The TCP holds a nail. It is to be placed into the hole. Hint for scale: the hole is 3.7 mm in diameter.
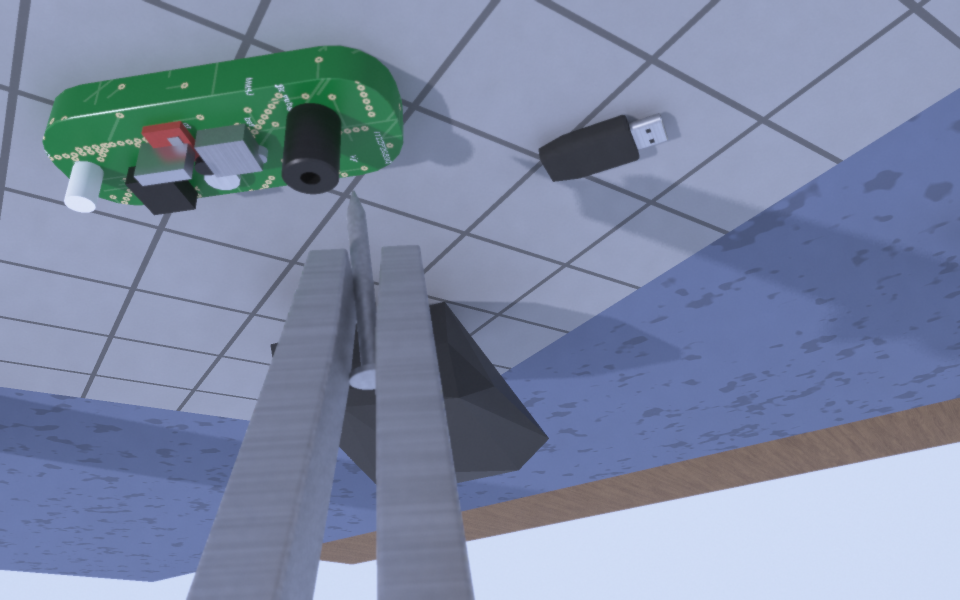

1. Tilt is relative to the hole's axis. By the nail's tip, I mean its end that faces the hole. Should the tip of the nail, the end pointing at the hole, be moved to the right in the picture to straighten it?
Yes
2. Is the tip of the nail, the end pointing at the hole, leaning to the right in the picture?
No
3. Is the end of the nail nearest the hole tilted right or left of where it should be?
left
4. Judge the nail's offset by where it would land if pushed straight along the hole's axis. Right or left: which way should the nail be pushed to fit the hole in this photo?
It should be pushed to the left.
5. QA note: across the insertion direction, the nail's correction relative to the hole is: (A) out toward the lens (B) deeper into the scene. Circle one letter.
B
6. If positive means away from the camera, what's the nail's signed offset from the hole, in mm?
-3 mm
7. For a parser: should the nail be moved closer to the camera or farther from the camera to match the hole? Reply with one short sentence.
It should be moved farther from the camera.
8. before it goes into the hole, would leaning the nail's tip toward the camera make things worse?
no
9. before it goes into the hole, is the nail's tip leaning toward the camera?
no
